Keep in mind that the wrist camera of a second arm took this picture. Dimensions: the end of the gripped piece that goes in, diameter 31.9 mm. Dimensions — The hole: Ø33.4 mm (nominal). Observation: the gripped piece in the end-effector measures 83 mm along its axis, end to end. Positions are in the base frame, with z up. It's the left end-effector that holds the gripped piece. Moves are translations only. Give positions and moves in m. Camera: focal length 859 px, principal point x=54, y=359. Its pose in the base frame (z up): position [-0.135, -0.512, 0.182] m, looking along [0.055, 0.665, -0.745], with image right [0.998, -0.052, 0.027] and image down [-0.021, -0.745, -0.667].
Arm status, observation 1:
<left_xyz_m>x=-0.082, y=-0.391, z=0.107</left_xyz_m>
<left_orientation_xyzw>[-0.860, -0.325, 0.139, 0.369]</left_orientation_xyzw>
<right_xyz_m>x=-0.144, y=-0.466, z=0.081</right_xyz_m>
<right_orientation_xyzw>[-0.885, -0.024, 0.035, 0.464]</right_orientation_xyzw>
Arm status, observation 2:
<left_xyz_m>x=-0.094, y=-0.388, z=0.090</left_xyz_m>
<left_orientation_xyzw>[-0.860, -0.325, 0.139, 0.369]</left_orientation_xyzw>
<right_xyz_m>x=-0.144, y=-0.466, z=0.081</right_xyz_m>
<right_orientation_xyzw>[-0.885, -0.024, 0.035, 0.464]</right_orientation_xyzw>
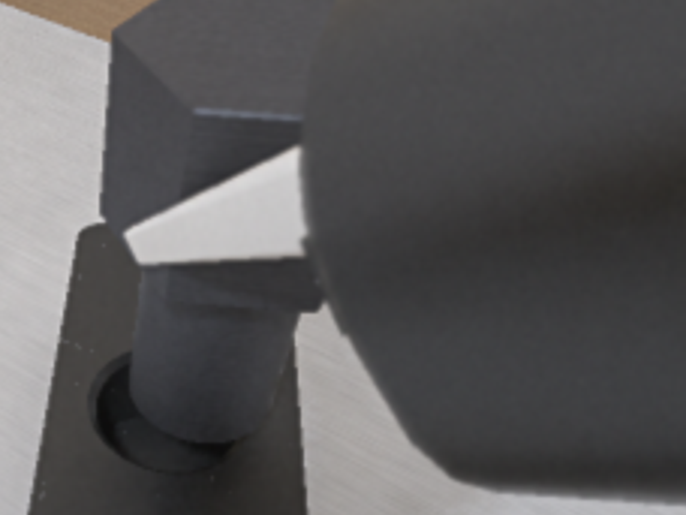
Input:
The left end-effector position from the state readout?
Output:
x=-0.094, y=-0.388, z=0.090
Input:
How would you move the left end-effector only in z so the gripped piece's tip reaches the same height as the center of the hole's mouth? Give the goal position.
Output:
x=-0.094, y=-0.388, z=0.085
